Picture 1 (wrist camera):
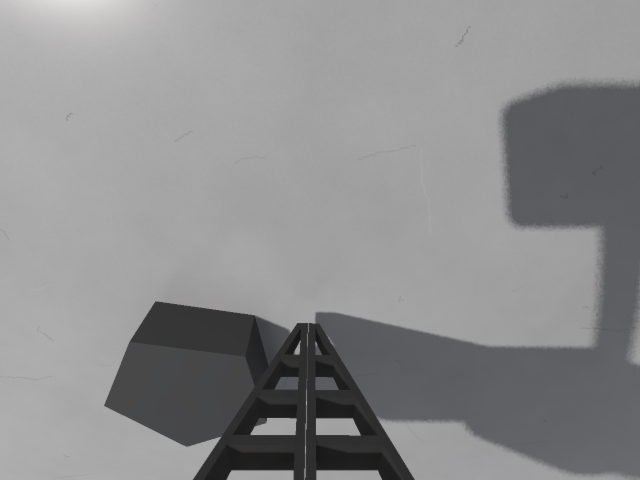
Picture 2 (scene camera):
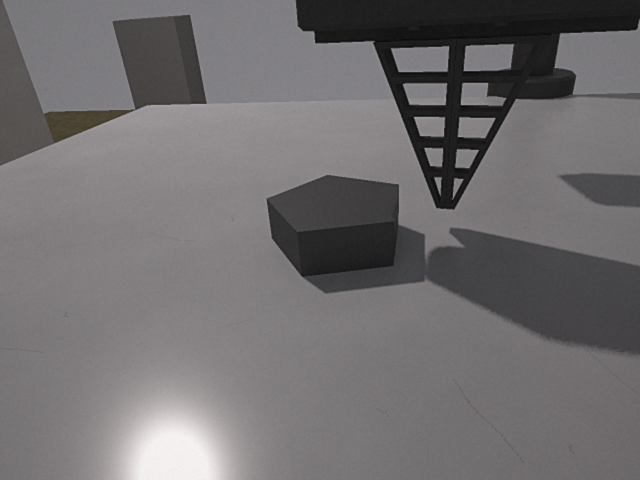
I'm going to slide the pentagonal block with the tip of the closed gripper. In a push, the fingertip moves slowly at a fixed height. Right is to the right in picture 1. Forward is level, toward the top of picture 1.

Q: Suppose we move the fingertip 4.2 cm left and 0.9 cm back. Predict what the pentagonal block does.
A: It slides, and turns counterclockwise by about 20° (seen from above).

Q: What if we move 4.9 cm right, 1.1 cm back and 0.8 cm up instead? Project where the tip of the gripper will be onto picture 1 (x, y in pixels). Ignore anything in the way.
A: (428, 361)
